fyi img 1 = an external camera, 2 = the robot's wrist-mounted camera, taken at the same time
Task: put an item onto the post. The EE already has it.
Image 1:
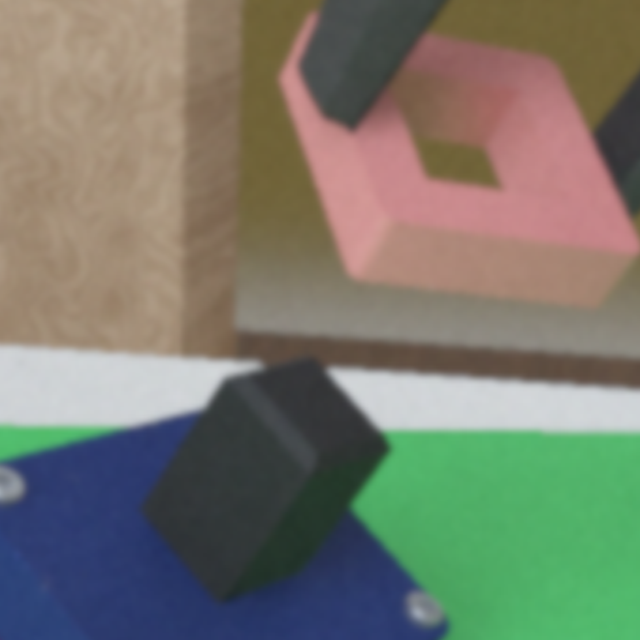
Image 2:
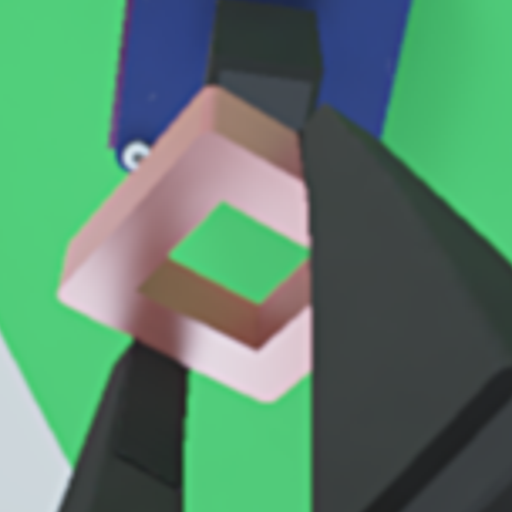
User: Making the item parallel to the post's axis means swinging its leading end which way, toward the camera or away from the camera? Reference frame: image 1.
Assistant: Toward

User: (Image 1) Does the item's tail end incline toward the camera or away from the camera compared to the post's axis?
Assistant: Toward
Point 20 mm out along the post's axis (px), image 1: (383, 306)
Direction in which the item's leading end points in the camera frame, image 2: [0.03, -0.48, 0.88]
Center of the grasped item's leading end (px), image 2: (242, 232)
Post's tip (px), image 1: (316, 403)
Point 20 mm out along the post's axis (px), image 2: (259, 170)
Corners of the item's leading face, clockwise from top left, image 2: (210, 80), (428, 210), (270, 355), (64, 248)
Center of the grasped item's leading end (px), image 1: (440, 191)
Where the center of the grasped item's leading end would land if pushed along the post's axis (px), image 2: (245, 116)
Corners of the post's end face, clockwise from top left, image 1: (246, 373), (315, 356), (384, 432), (317, 453)
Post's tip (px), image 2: (259, 117)

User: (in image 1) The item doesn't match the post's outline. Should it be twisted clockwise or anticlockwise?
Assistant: anticlockwise
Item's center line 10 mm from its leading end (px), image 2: (241, 277)
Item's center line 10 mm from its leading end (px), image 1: (472, 137)
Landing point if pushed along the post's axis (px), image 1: (304, 391)

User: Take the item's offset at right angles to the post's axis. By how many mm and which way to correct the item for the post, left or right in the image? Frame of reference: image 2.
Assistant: 3 mm right
